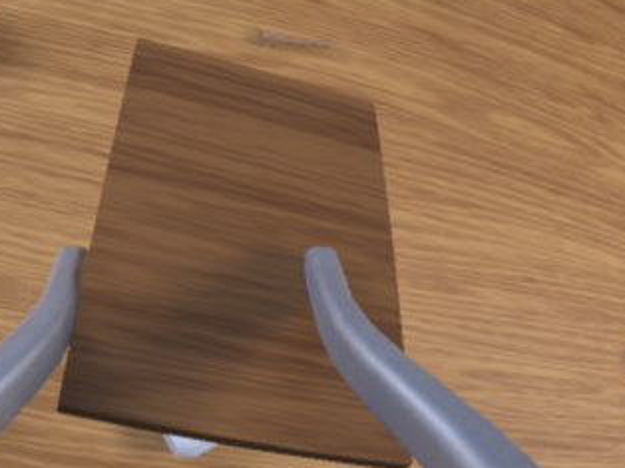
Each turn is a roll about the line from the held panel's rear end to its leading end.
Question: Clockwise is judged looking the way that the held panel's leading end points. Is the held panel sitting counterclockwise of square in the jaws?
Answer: no
